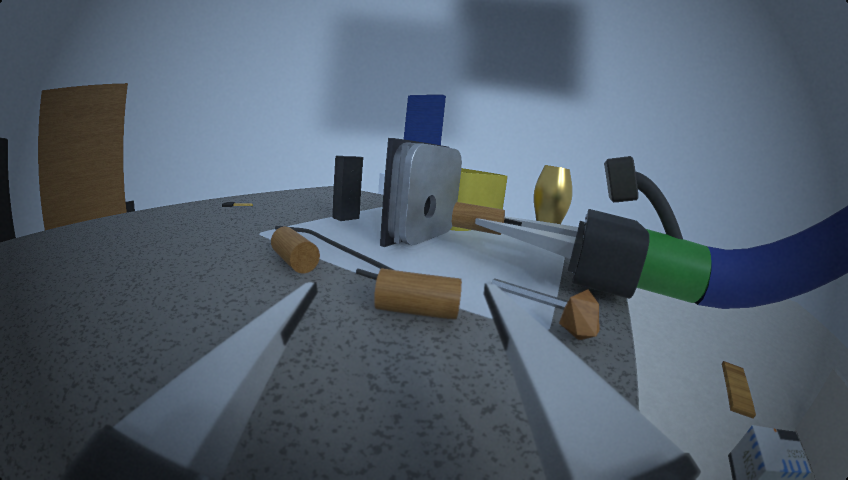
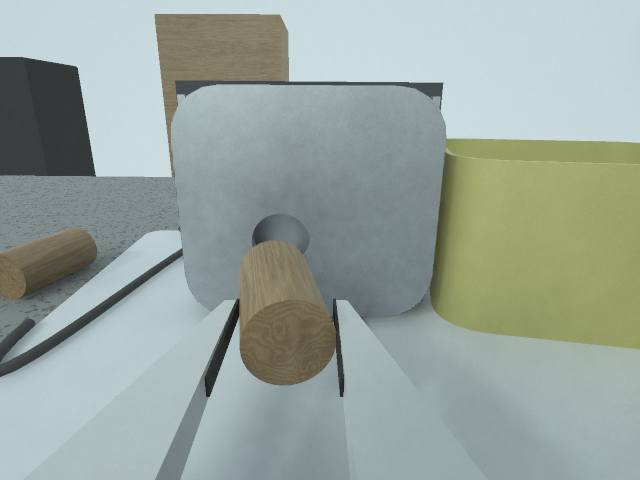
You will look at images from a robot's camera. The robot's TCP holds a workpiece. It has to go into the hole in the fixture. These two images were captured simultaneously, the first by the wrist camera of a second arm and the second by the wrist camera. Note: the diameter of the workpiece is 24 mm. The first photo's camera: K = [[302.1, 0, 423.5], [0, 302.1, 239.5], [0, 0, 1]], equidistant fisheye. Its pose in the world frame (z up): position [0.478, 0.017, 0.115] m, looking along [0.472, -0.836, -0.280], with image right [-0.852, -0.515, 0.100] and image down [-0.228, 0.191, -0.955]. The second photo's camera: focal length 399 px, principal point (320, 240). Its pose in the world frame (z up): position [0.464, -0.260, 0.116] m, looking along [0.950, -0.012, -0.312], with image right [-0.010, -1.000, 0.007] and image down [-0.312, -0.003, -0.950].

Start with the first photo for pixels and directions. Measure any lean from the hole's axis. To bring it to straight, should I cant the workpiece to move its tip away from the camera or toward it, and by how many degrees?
Tip away from the camera, 10.1°
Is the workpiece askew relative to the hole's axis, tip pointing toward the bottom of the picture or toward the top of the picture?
down
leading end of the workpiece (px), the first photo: (455, 214)
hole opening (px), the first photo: (430, 206)
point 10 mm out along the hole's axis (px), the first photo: (439, 208)
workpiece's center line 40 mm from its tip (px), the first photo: (496, 221)
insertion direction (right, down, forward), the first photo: [-0.85, -0.23, 0.47]
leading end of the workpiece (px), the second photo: (273, 272)
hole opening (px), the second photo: (280, 241)
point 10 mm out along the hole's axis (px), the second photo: (278, 249)
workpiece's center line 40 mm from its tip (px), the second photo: (286, 330)
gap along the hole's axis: 28.3 mm
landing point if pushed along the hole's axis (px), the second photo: (280, 246)
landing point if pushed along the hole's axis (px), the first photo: (430, 208)
